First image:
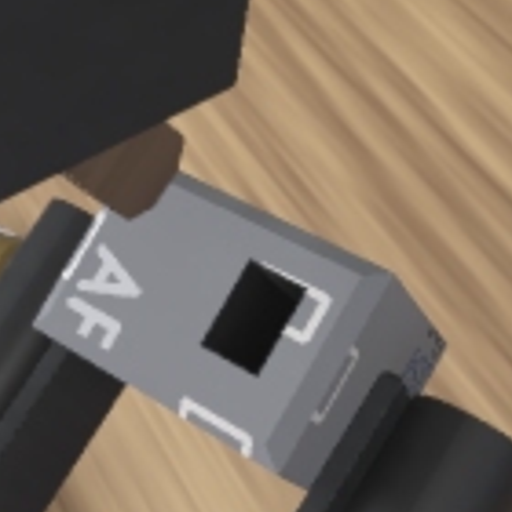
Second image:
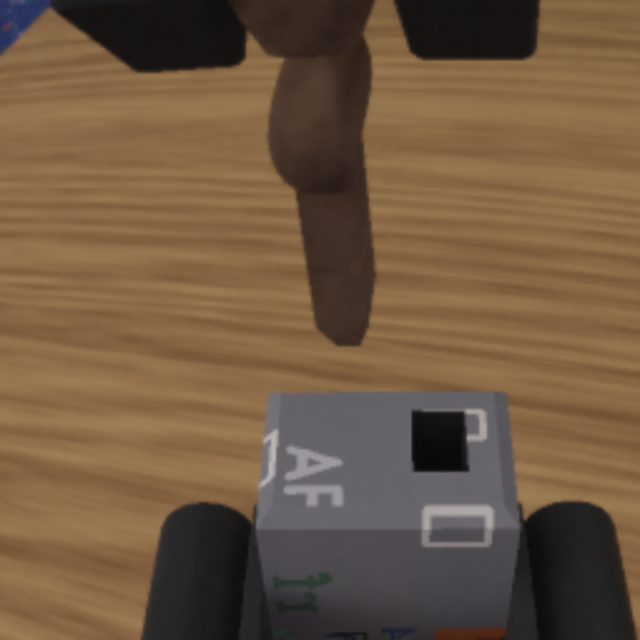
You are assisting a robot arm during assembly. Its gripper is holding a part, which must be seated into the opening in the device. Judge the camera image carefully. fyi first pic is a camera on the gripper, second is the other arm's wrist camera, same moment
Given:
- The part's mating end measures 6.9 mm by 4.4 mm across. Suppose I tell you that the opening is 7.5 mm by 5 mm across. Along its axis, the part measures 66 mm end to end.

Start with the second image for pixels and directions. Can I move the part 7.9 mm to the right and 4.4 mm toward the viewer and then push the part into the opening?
Not yet. Tilt the part's back end 4° to the right, pivoting on its leading end. Roll it 5° anticlockwise, as seen from its back end. Then make that move, and guide it straight in.

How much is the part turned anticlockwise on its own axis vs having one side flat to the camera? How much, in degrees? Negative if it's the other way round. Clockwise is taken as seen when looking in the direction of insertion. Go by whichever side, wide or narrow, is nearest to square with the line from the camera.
-11
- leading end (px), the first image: [154, 183]
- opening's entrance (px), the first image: [253, 317]
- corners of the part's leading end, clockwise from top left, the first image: [156, 159], [177, 172], [152, 208], [132, 195]
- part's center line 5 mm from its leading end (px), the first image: [126, 159]
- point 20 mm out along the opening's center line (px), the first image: [162, 240]
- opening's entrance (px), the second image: [439, 440]
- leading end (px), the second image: [350, 333]
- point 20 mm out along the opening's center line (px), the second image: [448, 265]
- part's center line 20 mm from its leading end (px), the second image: [327, 139]
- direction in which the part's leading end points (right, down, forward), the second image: [0.03, 0.60, 0.80]
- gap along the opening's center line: 8.9 mm
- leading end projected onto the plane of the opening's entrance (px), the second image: [352, 405]
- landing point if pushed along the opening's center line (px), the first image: [194, 220]
